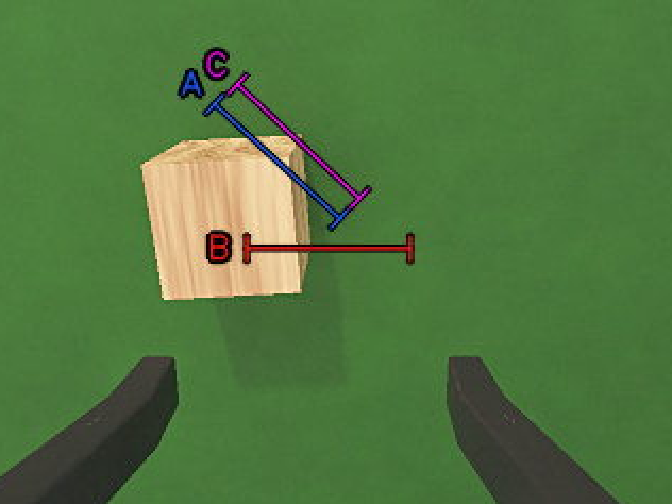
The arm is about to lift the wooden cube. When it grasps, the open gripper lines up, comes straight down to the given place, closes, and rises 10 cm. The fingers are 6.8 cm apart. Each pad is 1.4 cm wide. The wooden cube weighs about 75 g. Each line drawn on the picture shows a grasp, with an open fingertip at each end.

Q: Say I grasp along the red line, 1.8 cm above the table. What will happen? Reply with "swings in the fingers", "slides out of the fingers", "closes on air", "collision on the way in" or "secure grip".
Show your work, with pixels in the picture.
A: Open fingertips: (246, 248) and (410, 248)
Way in: a finger hits the wooden cube at (206, 262).
Answer: collision on the way in
